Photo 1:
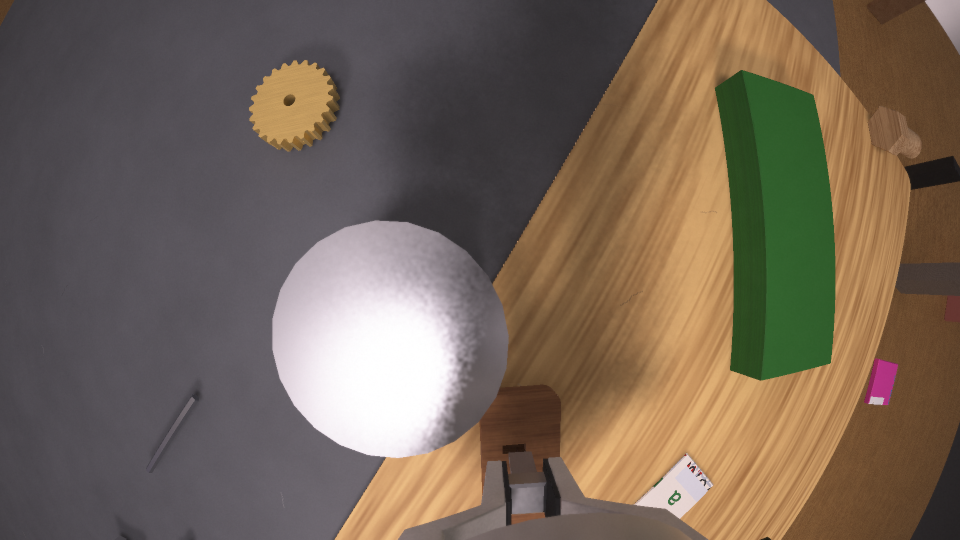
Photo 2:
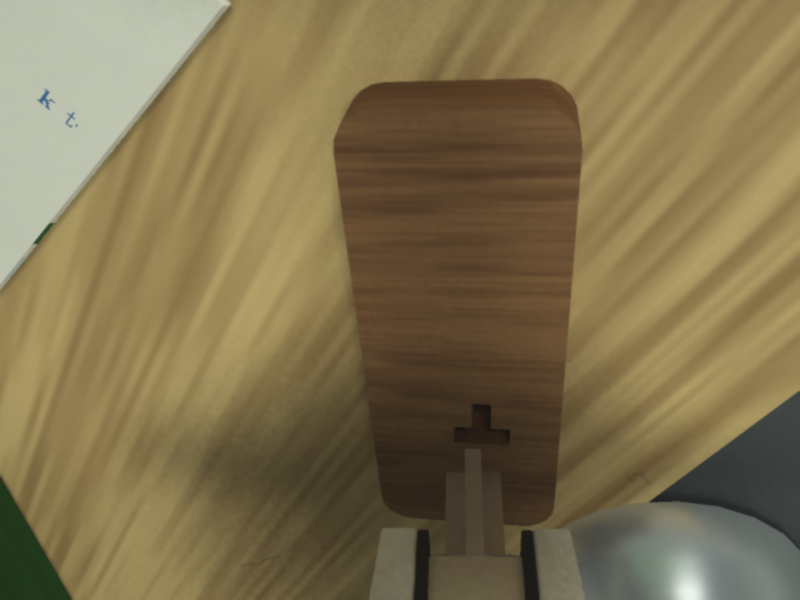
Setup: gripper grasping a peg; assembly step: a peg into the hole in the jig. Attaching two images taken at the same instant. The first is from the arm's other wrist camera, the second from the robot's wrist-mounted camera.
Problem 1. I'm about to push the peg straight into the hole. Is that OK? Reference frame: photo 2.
No. Tilt the peg's tail end 4.5 degrees left, pivoting on its leading end. Move the peg 0.8 mm right and 1.1 mm closer to the camera. Then guide it straight in.
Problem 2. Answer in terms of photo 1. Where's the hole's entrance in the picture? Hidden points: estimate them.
(514, 454)
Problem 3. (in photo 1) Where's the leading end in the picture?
(520, 461)
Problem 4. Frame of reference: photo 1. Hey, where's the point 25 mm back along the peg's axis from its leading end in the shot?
(526, 495)
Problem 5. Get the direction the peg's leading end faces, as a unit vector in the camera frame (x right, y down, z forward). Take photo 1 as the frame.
[0.01, 0.01, 1.00]
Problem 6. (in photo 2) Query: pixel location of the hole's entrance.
(481, 424)
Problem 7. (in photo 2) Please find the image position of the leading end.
(473, 467)
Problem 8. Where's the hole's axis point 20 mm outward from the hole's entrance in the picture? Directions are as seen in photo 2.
(474, 525)
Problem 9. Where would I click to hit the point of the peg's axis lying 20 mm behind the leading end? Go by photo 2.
(475, 581)
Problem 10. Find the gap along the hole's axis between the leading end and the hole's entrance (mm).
8.4 mm
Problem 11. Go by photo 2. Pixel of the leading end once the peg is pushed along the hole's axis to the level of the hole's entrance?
(476, 428)
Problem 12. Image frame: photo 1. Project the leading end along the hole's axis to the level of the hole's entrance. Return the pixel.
(516, 452)
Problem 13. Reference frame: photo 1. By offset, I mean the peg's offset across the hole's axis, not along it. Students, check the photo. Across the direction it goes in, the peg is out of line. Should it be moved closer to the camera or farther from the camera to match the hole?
Farther
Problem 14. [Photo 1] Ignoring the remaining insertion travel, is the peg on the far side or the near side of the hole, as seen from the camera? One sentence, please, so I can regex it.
It is on the near side.
